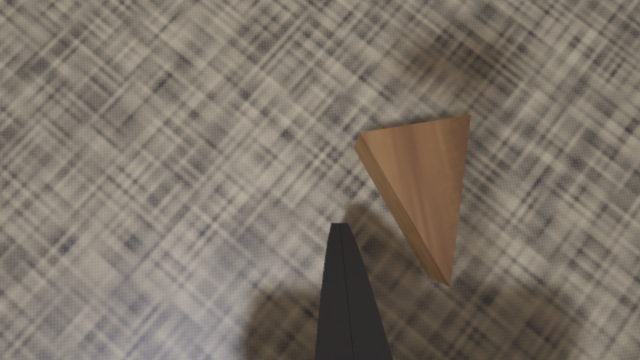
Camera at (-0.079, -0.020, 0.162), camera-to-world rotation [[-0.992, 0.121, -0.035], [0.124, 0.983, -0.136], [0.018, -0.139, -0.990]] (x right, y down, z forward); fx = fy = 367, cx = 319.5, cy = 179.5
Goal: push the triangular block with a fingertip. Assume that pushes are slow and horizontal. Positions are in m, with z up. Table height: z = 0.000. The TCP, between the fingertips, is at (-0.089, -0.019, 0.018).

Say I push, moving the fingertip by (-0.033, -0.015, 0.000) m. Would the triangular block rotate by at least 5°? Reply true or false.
false

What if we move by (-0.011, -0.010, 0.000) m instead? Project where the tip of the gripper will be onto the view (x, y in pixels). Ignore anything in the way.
(363, 200)

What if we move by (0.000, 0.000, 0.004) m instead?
(339, 230)
